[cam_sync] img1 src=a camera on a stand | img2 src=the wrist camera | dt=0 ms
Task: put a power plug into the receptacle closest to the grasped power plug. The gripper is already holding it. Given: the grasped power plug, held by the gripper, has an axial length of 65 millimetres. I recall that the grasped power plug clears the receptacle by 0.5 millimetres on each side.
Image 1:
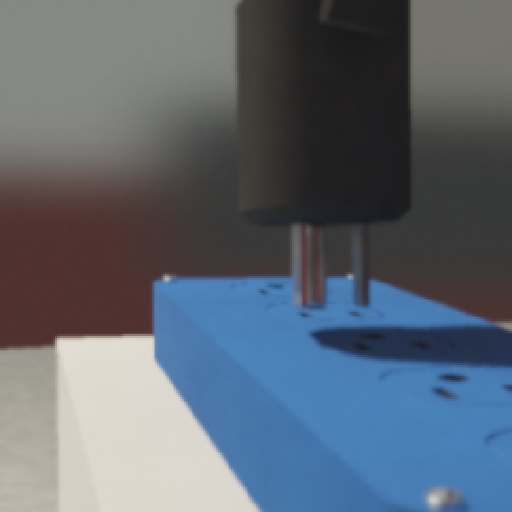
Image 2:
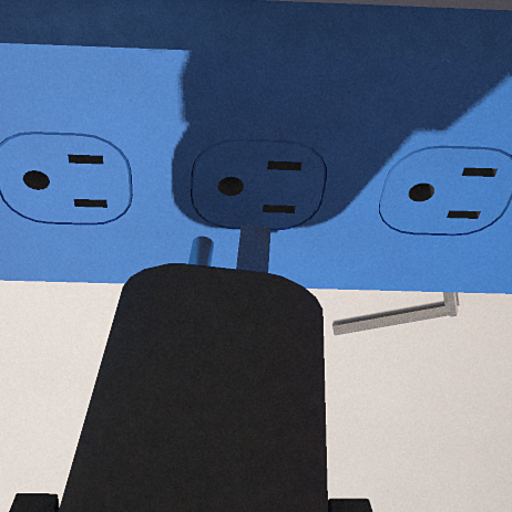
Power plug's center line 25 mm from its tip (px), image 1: (322, 184)
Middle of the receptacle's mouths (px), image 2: (258, 187)
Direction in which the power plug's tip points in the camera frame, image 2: [0.10, -0.59, 0.80]
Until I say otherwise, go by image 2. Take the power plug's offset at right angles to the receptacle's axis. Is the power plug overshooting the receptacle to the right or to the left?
left
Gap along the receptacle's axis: 7 mm
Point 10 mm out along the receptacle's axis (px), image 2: (260, 221)
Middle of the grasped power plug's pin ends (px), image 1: (323, 306)
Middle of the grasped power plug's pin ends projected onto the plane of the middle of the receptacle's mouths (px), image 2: (230, 222)
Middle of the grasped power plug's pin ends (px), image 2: (230, 244)
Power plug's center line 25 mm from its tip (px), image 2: (217, 346)
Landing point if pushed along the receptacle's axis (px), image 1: (323, 337)
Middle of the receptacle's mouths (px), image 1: (382, 341)
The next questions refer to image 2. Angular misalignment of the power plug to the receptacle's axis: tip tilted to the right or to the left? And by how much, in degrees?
6.0 degrees right
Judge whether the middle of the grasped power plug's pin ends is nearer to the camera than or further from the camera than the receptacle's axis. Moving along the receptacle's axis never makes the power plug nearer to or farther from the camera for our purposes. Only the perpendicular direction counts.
Further
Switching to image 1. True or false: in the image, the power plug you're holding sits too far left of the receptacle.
True
